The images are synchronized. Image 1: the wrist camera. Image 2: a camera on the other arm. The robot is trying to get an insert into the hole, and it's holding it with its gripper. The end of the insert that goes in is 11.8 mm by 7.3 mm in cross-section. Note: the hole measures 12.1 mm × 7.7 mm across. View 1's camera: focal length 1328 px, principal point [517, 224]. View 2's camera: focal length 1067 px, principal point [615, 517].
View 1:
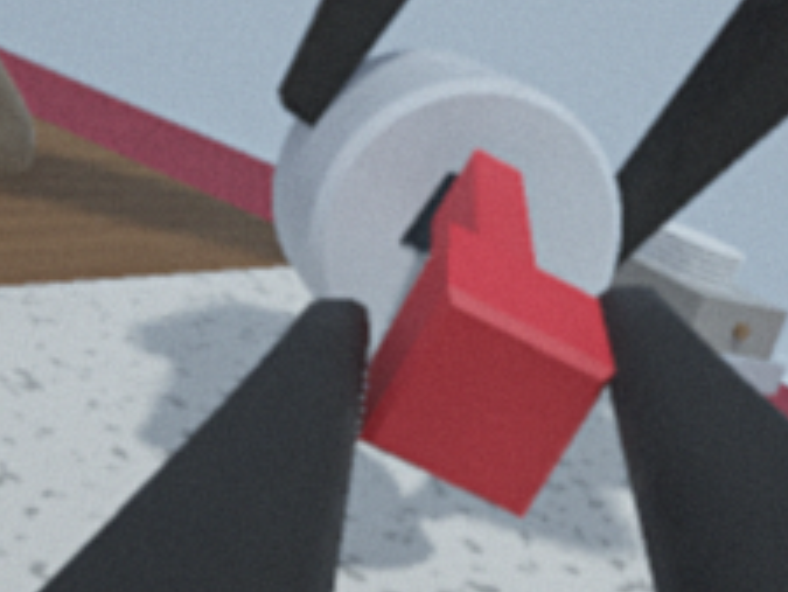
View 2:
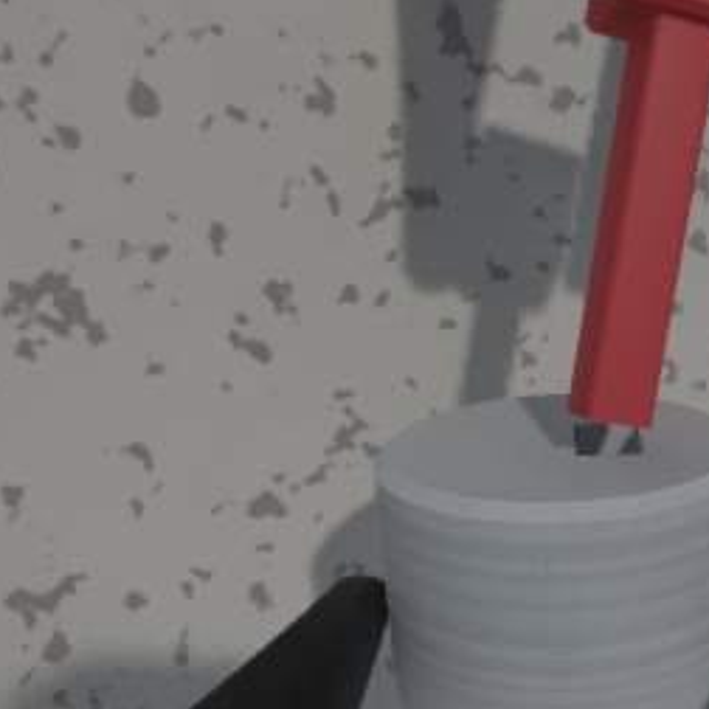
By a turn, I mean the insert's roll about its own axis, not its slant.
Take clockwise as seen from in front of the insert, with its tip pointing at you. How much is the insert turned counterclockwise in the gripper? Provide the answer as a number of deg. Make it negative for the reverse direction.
31

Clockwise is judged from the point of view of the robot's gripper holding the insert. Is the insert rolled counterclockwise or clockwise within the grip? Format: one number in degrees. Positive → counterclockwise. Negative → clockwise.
-31

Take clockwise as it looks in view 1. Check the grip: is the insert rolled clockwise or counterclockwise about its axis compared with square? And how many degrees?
Clockwise, 31°

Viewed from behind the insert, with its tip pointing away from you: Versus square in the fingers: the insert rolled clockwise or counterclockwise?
Clockwise
